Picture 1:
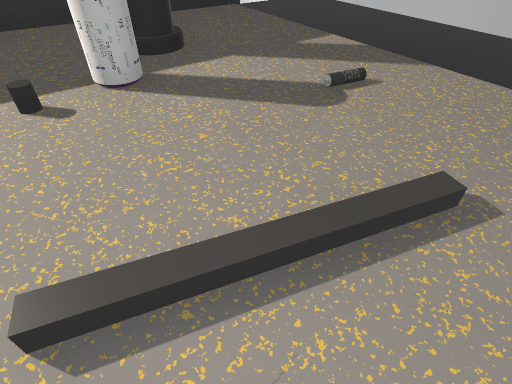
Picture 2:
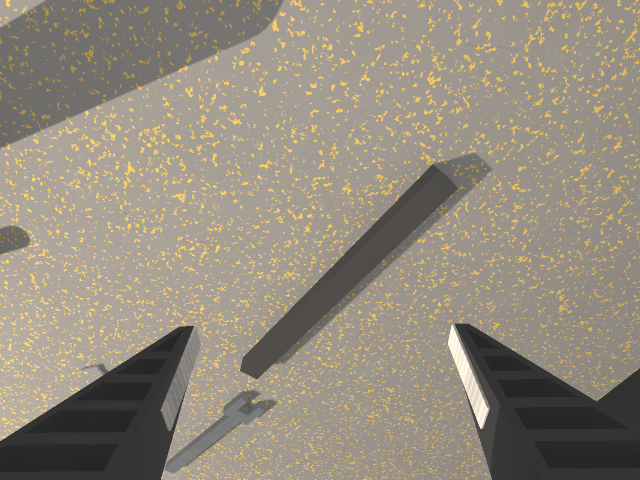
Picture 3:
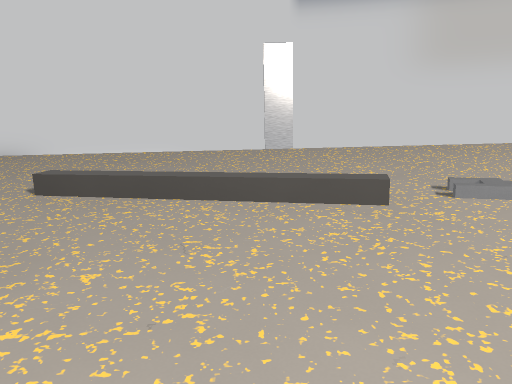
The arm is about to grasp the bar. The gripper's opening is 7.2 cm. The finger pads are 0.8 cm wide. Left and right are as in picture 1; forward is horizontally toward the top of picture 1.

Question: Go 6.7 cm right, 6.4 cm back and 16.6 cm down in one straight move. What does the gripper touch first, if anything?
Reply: Nothing
